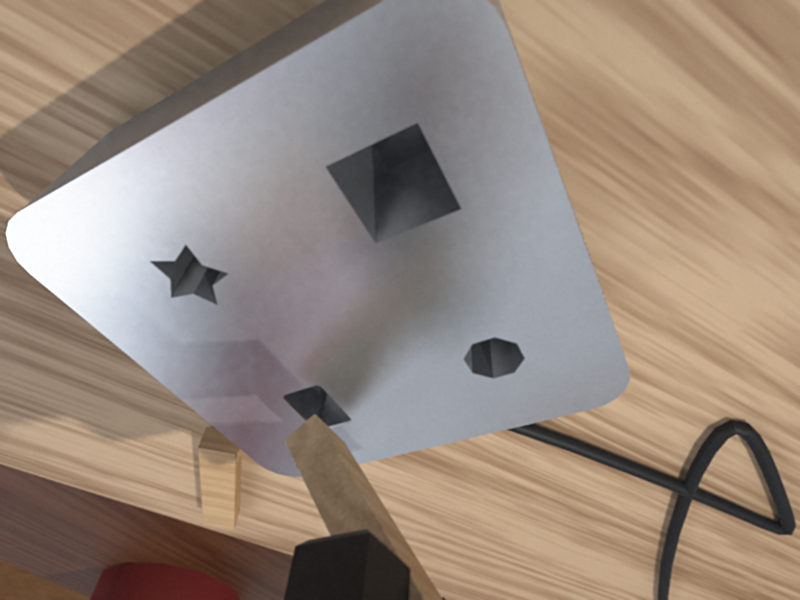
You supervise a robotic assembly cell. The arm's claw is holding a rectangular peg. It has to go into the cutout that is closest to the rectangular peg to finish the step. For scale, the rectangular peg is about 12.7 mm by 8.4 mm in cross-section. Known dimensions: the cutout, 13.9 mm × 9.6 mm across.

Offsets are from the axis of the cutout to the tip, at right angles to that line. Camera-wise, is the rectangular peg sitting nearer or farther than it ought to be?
farther

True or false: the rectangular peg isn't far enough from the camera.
False

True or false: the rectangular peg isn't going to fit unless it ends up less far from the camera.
True

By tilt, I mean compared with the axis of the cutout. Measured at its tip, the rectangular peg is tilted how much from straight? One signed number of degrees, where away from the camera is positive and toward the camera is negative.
+21.1°

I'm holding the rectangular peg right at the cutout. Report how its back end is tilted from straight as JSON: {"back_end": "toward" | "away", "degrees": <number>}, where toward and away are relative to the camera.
{"back_end": "toward", "degrees": 21.1}

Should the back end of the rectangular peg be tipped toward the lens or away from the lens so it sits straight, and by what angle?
Away from the lens, 21.1°

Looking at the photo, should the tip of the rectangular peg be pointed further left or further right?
It should be pointed further right.

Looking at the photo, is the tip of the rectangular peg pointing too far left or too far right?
It's pointing too far left.

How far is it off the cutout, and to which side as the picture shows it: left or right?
1 mm to the right
